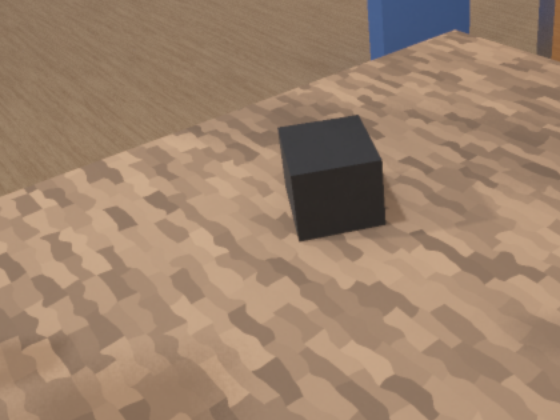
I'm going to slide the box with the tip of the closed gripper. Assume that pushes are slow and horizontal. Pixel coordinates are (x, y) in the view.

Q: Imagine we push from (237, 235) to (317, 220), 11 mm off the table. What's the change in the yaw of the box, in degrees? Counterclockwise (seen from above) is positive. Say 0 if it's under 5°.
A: 18
